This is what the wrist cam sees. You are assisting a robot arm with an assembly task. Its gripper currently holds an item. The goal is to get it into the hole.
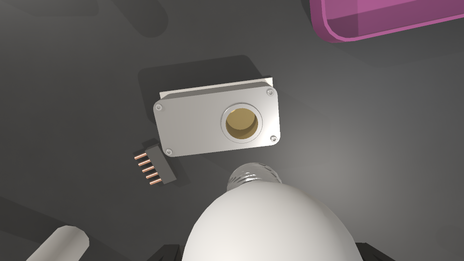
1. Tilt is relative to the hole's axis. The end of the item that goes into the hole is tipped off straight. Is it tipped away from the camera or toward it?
away

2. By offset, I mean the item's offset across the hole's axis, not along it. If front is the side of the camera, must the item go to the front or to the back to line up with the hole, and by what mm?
To the front, 5.5 mm.

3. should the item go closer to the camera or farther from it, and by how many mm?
closer to the camera, 5.5 mm

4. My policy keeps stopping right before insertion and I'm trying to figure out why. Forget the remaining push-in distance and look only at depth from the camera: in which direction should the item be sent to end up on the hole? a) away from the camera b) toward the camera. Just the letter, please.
b
